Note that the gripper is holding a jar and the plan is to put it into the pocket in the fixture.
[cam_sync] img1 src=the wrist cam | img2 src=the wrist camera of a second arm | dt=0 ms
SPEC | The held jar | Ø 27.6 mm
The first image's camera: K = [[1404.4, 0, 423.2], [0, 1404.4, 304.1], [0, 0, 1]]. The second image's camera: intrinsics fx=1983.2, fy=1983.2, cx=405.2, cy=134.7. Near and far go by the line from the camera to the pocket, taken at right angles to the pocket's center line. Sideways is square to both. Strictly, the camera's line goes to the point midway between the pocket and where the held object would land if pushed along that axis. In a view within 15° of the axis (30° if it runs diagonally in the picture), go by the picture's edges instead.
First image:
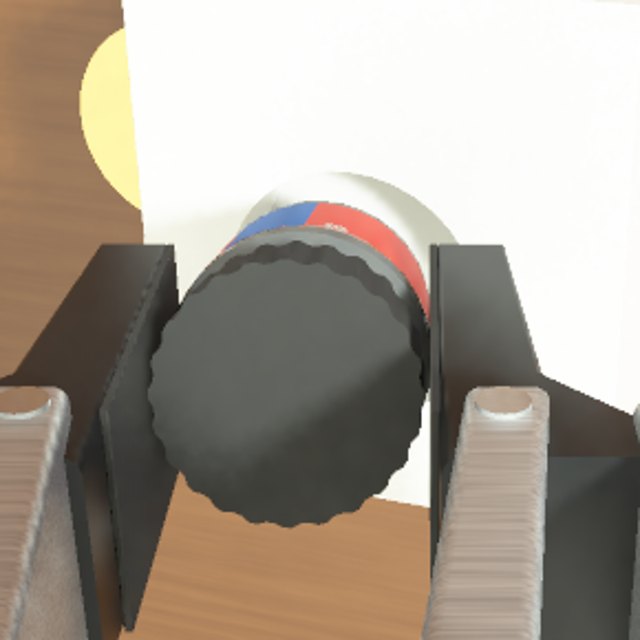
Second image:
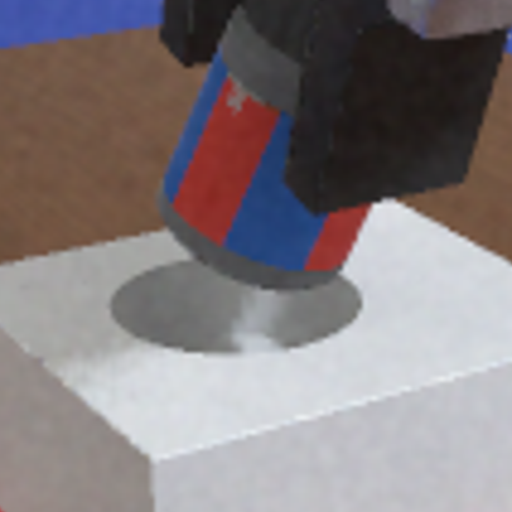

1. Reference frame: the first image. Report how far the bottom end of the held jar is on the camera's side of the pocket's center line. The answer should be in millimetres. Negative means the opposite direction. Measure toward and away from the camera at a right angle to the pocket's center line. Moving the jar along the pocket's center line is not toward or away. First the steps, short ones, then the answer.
The first image: leading end at (320, 308), pocket at (351, 297)
The second image: leading end at (245, 241), pocket at (236, 301)
Let g be the gap along the axis, d the offset away from the first image's camera, and s the offset to the right in the first image
s ≈ -2.2 mm
In the first image it looks 3.5 mm out along the axis: 0.54 g + 0.84 d + 0.01 s = 3.5
In the second image it looks 8.4 mm out along the axis: 0.92 g + 0.06 d - 0.39 s = 8.4
Solving: g = 8.3 mm, d = -1.1 mm
So: +1.1

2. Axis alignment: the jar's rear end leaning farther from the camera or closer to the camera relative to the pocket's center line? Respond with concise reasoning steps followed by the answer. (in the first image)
If it were straight, the jar would be seen about 34° from end-on
It's seen about 12° from end-on
Its rear end leans 34 - 12 = 22° closer to the camera, so its leading end points farther from the camera
So: Closer

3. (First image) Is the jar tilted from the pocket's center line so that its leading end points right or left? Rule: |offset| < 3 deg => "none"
Left

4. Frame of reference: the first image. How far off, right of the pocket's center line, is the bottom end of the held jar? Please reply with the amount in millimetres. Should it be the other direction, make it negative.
-2.2
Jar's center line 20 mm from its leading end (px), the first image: (307, 341)
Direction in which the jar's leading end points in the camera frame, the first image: [0.00, -0.18, 0.98]
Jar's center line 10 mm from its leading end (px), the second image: (272, 181)
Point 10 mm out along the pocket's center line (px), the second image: (235, 234)
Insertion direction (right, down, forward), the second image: [-0.02, 0.95, 0.32]
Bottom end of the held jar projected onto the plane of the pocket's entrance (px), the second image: (246, 296)
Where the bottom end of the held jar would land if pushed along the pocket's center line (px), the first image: (343, 281)
